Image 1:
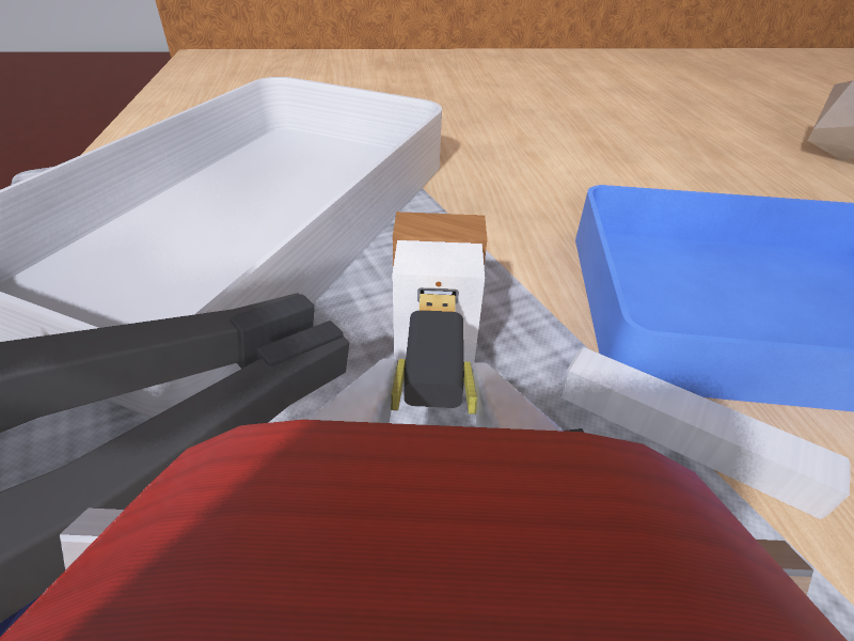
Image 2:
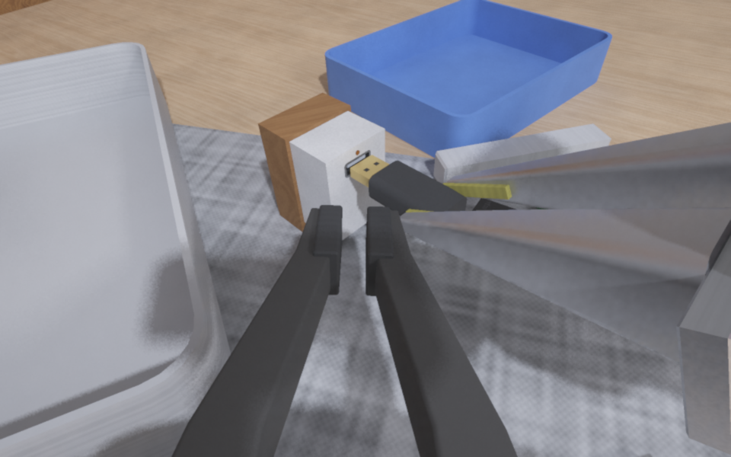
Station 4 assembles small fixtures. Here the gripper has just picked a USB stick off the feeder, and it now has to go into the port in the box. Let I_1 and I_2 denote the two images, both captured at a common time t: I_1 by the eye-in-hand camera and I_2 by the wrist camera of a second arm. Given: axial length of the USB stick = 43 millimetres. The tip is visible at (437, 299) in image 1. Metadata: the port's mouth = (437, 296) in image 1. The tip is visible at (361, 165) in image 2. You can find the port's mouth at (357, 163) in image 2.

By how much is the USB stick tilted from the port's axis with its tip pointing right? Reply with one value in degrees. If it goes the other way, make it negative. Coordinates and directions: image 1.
0

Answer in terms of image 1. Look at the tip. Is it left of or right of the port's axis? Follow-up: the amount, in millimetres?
0.1 mm left
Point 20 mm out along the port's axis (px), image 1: (436, 335)
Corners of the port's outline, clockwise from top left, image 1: (419, 289), (456, 291), (455, 302), (419, 301)
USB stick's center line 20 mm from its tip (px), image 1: (435, 338)
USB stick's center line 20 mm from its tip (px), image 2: (399, 187)
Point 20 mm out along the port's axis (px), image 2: (396, 185)
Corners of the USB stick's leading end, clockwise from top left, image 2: (349, 167), (372, 154), (372, 163), (350, 177)
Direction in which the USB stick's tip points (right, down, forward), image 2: [-0.70, -0.48, 0.53]
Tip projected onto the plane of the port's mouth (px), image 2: (357, 163)
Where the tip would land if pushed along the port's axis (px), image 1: (437, 295)

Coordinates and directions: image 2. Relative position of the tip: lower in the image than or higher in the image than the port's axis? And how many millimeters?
0.0 mm
